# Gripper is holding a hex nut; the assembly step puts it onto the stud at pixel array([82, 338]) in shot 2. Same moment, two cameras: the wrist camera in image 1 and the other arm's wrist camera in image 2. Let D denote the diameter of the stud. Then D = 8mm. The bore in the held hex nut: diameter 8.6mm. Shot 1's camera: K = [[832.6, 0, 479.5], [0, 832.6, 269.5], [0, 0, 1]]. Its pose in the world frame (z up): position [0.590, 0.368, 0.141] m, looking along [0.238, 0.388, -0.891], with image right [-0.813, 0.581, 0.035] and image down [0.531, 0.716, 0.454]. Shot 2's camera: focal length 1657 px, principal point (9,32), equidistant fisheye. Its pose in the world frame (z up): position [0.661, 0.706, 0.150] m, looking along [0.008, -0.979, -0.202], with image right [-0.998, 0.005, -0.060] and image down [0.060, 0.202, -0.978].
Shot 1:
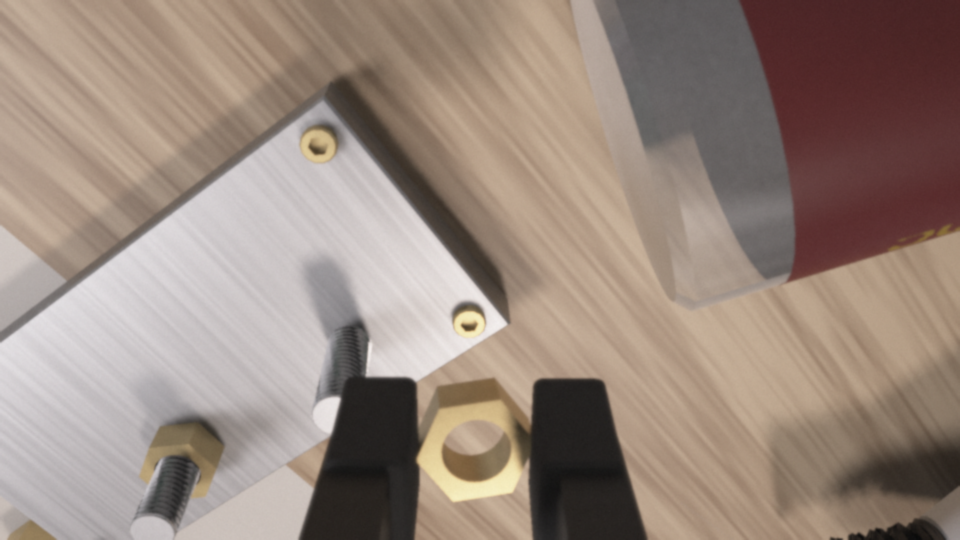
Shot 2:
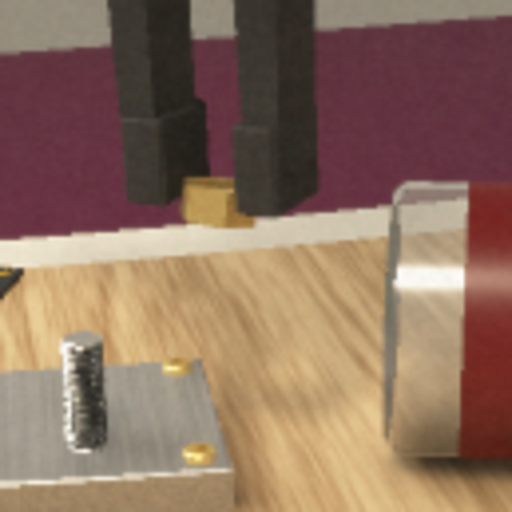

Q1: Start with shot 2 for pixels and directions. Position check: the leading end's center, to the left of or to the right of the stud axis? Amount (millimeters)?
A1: Right, 25.6 mm

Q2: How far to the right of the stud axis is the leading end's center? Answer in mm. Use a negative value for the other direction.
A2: 25.6

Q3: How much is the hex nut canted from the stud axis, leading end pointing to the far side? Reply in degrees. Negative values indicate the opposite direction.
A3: -6.7

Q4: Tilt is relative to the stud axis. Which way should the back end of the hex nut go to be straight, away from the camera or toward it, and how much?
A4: Toward the camera, 6.7 degrees.

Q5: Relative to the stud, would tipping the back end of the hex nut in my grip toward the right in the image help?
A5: No

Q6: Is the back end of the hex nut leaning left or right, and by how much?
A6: Right, 7.9°
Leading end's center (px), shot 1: (471,425)
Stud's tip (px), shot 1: (335,416)
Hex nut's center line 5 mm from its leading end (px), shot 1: (475,444)
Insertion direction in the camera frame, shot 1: [-0.03, -0.45, 0.89]
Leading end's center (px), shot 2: (217,221)
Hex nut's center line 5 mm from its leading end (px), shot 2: (220,194)
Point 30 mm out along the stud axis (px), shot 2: (74,185)
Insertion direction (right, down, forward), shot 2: [0.06, 0.98, 0.20]
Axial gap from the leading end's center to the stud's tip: 21.7 mm
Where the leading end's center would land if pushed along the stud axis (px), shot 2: (220,330)
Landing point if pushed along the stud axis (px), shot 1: (468,337)
